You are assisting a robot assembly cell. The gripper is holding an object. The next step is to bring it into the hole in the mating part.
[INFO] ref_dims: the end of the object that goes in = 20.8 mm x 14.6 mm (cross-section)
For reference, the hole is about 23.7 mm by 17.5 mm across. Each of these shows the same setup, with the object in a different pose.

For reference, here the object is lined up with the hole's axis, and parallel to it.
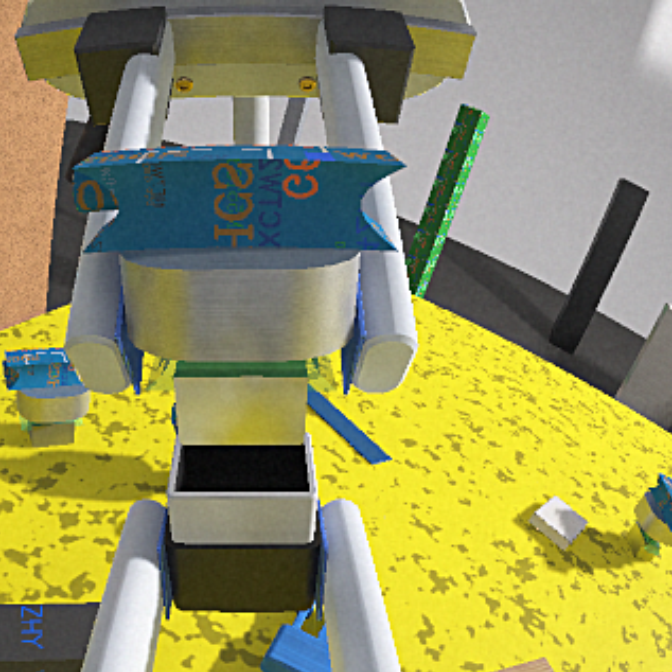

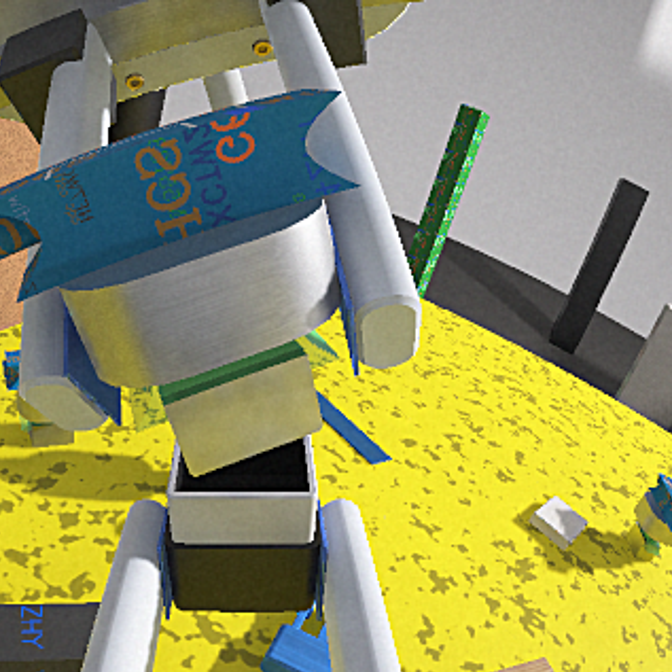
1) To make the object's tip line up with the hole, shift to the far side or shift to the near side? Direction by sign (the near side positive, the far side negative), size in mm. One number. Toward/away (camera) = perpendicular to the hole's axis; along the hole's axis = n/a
-10.5
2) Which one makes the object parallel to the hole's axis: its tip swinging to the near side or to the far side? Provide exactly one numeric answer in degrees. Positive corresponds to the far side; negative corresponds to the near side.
-1
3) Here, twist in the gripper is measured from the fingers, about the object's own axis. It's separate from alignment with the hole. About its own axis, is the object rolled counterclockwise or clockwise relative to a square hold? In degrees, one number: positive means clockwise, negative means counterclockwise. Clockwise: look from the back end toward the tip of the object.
-15
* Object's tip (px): (246, 429)

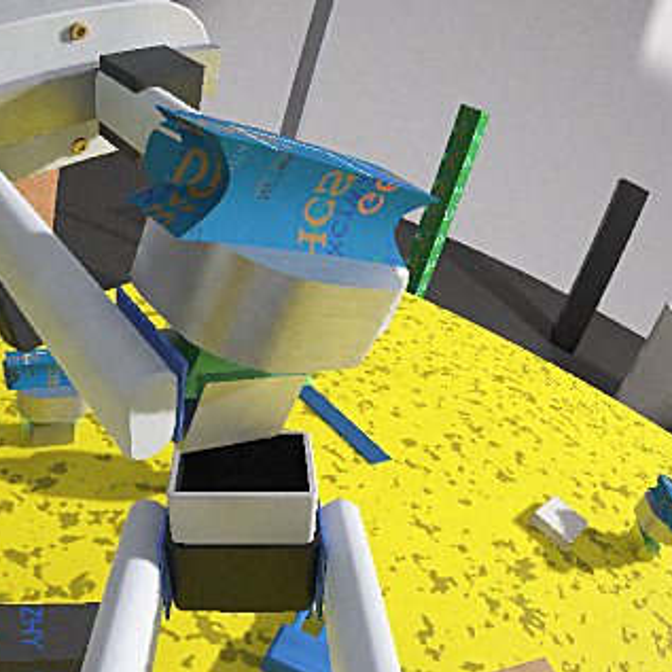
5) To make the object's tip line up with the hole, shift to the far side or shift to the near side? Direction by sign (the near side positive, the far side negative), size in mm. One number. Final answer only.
-3.9
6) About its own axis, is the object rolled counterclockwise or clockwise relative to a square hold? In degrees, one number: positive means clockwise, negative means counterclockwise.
4
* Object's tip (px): (207, 418)

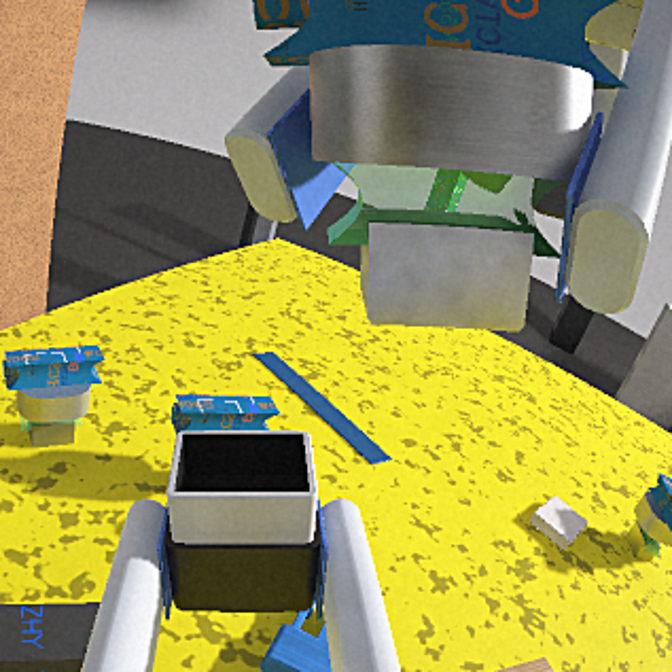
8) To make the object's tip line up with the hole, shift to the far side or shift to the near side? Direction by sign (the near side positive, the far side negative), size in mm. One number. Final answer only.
-8.2
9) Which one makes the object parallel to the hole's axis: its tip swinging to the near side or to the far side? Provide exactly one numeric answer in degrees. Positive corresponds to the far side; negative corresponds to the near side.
6
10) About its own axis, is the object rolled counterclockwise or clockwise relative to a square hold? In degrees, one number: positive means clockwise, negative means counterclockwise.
-31
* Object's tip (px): (437, 311)

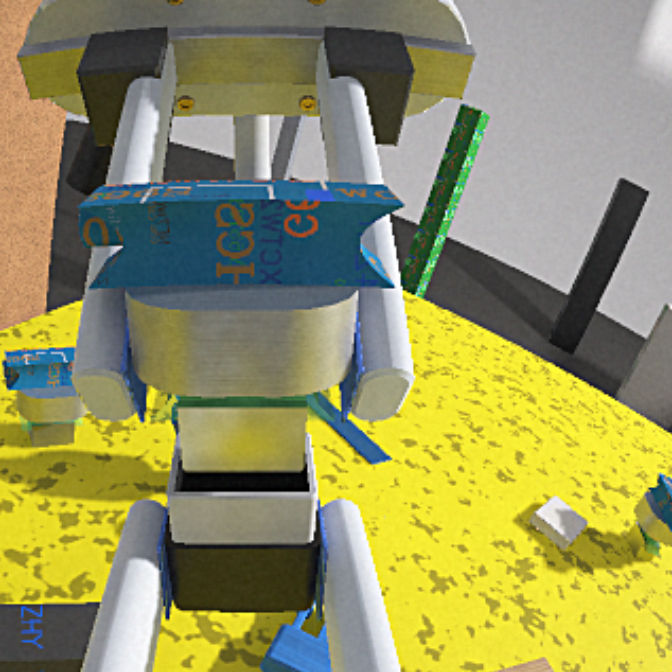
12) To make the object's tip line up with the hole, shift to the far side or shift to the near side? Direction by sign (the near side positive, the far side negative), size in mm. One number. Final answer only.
0.0
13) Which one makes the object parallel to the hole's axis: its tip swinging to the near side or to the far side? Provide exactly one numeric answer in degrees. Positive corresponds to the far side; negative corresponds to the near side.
0
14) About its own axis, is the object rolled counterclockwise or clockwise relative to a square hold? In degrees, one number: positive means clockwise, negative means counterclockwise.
0
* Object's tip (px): (243, 447)

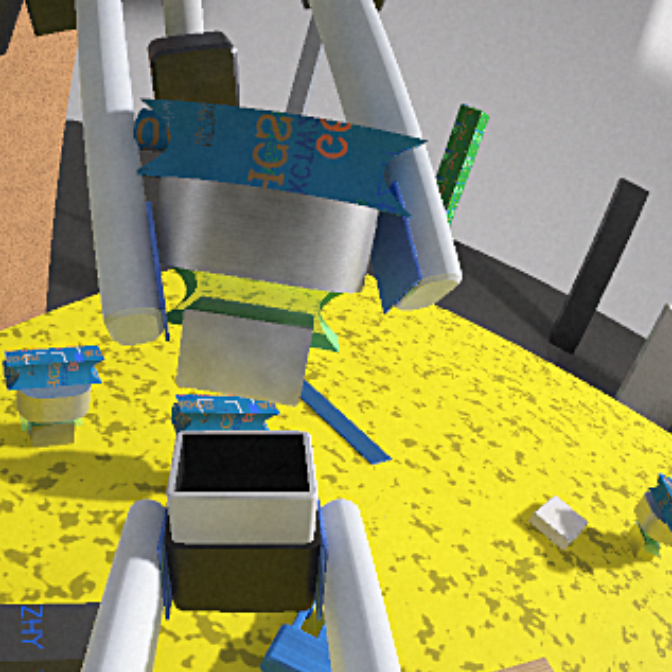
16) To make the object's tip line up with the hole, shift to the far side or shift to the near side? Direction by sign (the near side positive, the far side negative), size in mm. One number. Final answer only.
4.0
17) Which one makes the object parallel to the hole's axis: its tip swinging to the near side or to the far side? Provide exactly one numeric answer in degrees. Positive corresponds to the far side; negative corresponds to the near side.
13
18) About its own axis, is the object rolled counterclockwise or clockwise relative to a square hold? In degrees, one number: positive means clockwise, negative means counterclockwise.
17
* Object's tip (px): (241, 384)

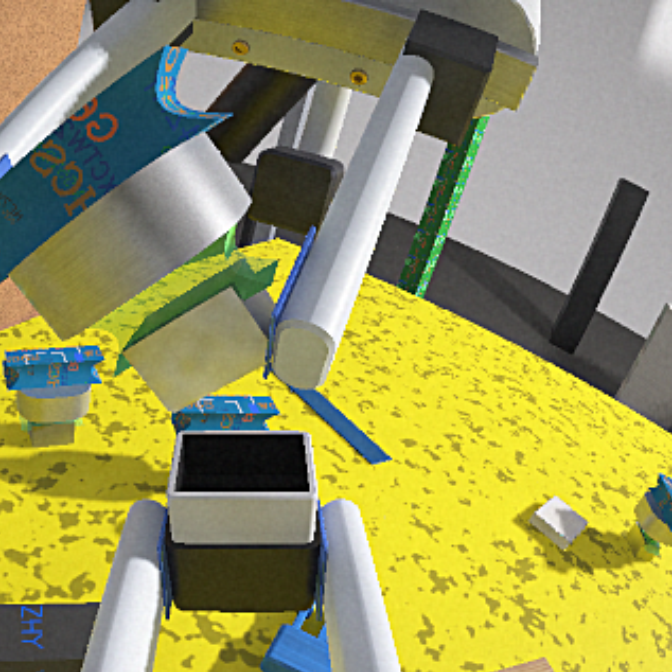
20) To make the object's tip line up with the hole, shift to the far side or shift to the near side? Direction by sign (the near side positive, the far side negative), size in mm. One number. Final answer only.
0.1
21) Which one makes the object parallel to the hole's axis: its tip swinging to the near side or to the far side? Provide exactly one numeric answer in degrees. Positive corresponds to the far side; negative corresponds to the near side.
7
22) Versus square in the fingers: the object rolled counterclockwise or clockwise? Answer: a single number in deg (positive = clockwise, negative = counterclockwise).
-13
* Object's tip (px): (230, 366)

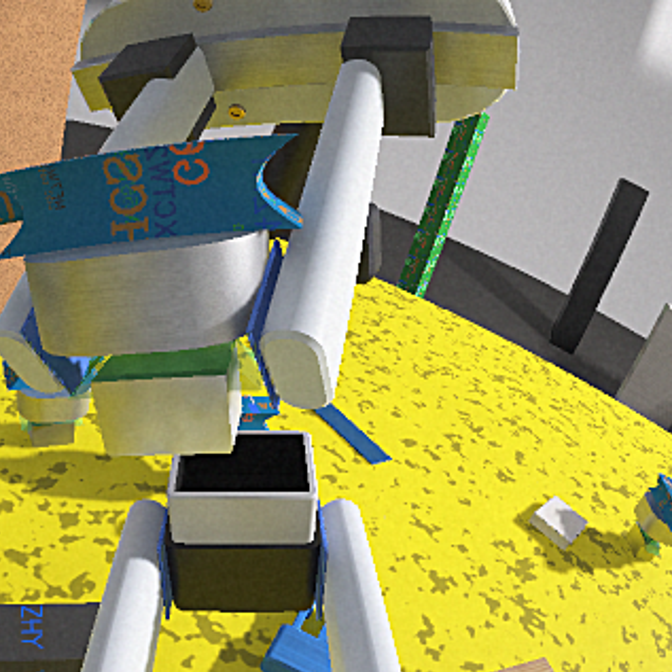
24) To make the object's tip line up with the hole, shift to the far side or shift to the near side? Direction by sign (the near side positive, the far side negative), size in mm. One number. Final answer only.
-4.7
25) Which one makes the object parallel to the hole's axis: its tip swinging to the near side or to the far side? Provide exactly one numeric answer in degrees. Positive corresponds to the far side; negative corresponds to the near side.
7
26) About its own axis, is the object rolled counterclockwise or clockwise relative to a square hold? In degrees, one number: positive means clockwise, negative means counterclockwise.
-13
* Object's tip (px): (177, 433)
